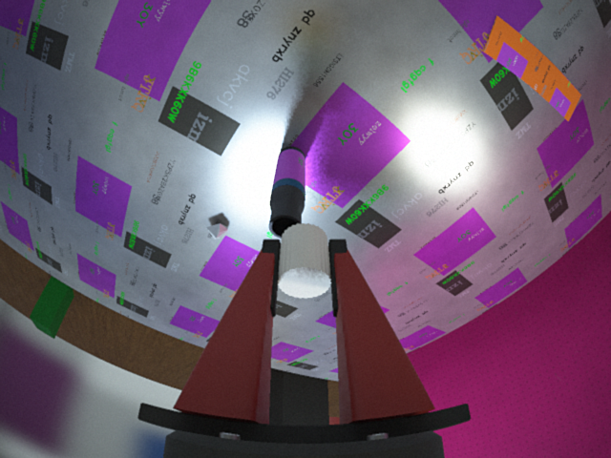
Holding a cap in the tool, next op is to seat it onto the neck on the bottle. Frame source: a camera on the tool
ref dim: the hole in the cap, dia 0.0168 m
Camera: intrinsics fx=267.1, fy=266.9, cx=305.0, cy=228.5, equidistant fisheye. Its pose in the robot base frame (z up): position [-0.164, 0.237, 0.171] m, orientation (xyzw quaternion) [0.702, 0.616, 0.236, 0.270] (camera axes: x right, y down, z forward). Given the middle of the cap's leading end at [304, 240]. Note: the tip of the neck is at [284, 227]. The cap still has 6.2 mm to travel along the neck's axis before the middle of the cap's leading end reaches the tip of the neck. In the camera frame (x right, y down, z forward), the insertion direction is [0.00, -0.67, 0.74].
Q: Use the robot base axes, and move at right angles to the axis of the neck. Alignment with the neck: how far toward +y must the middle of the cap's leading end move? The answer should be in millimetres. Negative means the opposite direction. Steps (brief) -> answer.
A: Move to the right ≈ -9.4 mm, along [0.19, 0.98, 0.00]
Move further from the camera ≈ -1.8 mm, along [0.98, -0.19, 0.00]
y: -9.4 × 0.98 + -1.8 × -0.19 = -8.9 mm
Answer: -8.9
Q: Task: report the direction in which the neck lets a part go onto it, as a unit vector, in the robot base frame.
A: [0.00, 0.00, -1.00]
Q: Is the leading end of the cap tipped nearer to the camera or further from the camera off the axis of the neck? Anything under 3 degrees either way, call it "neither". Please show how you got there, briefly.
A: If it were straight, the cap would be seen about 44° from end-on
It's seen about 45° from end-on
Its back end leans 45 - 44 = 1° further from the camera, so its leading end points nearer to the camera
Answer: neither
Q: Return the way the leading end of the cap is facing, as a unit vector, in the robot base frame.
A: [-0.01, 0.00, -1.00]
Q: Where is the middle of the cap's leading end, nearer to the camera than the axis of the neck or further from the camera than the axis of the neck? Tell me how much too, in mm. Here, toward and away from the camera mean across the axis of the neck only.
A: further, 1.8 mm
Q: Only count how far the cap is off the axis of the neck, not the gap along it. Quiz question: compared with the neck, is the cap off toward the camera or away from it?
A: Away from it
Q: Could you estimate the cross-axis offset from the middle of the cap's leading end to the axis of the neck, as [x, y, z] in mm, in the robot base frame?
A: [-3.5, -8.8, 0.0]
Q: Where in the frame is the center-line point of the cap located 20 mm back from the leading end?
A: [304, 274]
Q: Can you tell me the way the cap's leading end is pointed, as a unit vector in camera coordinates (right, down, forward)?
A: [0.00, -0.68, 0.74]
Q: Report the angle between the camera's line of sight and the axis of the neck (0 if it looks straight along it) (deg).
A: 42 degrees
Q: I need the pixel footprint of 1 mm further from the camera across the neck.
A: 1.6
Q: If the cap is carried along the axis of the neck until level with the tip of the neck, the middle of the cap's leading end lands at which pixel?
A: [304, 231]
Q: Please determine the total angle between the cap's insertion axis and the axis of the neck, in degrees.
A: 1 degree
